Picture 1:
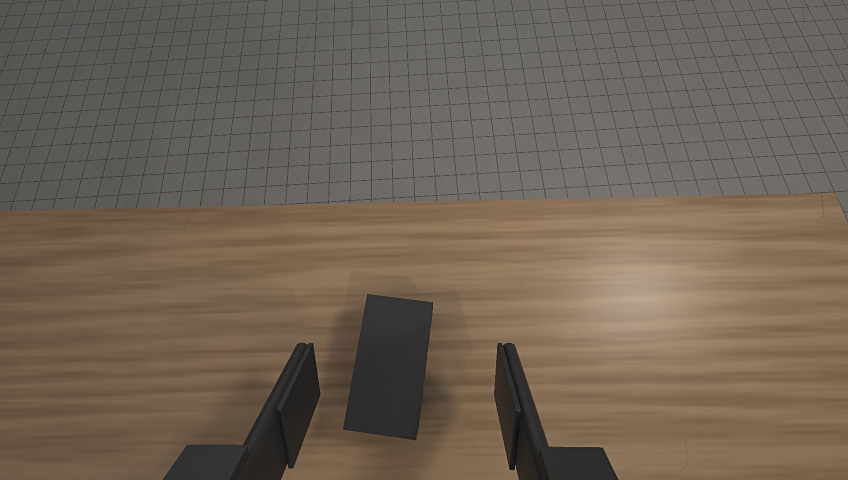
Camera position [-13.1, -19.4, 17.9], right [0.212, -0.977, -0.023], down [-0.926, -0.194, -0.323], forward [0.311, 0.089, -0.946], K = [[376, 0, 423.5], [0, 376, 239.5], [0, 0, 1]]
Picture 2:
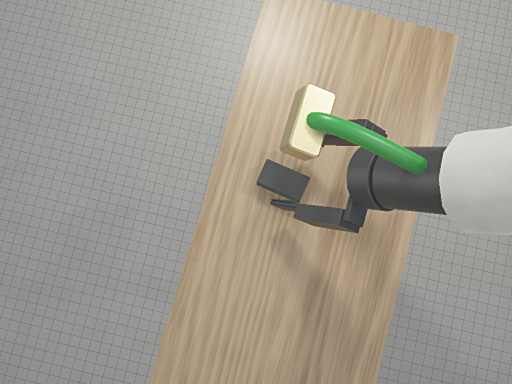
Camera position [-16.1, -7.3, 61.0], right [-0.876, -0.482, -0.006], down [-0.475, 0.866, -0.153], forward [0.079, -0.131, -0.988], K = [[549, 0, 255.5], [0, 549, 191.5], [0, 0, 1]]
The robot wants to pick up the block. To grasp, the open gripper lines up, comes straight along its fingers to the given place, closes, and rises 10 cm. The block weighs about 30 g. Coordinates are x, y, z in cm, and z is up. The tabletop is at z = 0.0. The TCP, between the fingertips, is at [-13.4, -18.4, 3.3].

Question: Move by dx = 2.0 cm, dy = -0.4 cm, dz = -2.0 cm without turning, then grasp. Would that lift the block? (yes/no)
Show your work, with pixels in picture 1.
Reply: Open fingertips: [353, 324] and [504, 324]
Their height above the table: 1.3 cm
Way in: clear.
The fingers overlap it by 2.4 cm from their tips.
Width at the pads: 2.7 cm
Once gripped, the pads press on it head-on.
Weight: about 30 g
Center of mass: [392, 363]
The pads can hold that.
Answer: yes

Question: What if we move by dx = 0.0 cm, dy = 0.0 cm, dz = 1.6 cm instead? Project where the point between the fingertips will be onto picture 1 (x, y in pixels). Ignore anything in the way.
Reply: [402, 369]

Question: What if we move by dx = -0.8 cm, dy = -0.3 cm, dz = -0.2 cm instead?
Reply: [407, 394]
